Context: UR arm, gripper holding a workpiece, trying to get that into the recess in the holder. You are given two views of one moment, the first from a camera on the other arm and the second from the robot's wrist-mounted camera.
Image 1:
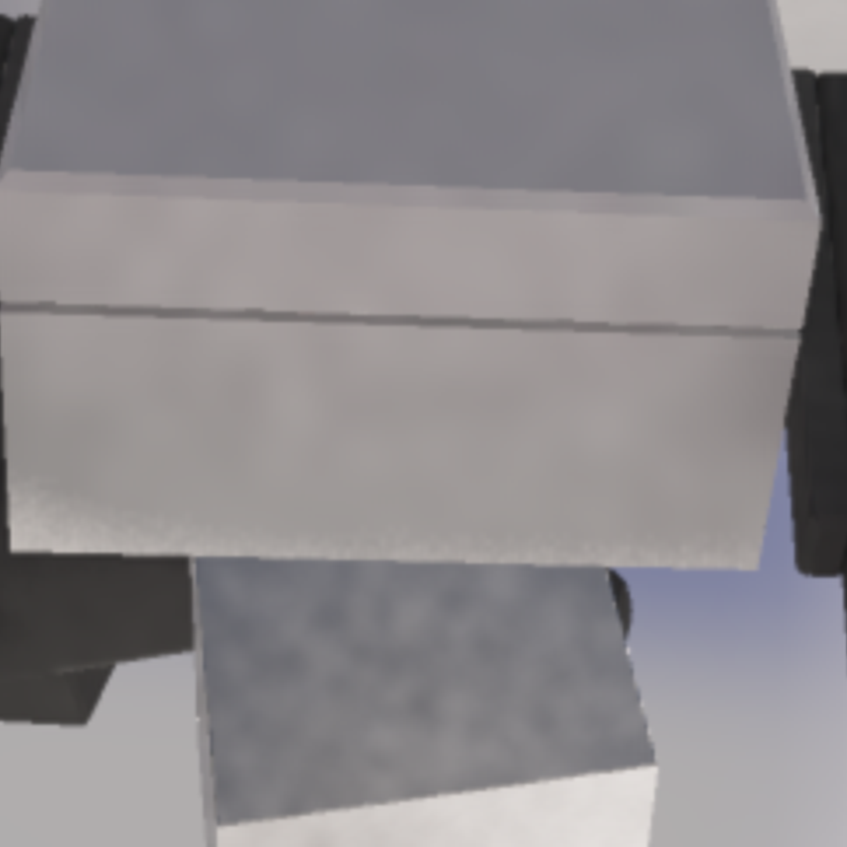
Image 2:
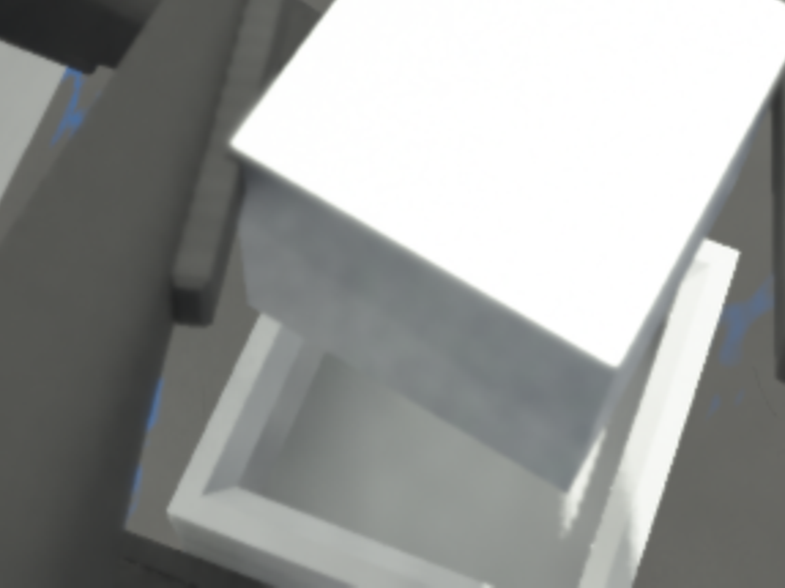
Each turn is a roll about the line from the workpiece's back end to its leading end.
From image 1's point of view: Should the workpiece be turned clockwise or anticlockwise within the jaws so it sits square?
Clockwise
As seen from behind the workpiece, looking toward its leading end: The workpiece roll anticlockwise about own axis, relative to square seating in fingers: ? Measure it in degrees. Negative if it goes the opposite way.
-24.0
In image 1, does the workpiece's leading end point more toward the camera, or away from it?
Toward
